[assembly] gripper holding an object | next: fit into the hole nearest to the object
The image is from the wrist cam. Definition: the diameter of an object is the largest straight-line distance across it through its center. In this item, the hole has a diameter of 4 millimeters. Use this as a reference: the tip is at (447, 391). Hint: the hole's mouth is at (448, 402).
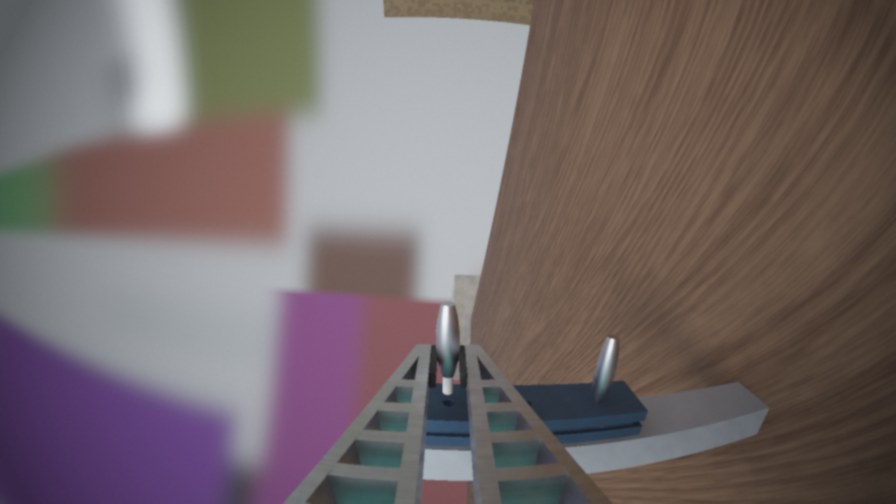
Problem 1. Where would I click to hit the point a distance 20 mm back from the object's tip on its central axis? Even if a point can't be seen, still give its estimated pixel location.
(447, 341)

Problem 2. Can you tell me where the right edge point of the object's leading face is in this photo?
(453, 391)

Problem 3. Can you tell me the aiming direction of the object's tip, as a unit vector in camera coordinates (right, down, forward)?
[0.00, 0.97, 0.23]

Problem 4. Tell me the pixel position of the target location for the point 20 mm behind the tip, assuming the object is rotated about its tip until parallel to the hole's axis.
(451, 341)

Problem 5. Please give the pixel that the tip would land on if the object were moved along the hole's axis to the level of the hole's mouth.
(447, 398)

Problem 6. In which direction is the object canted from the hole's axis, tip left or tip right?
right

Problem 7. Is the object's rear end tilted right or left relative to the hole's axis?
left

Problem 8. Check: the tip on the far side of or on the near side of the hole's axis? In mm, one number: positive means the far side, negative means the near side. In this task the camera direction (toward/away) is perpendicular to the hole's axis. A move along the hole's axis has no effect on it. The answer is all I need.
2

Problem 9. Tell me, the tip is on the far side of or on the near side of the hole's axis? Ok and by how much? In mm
far side, 2 mm

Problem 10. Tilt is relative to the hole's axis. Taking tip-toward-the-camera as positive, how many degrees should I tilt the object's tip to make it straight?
2 degrees
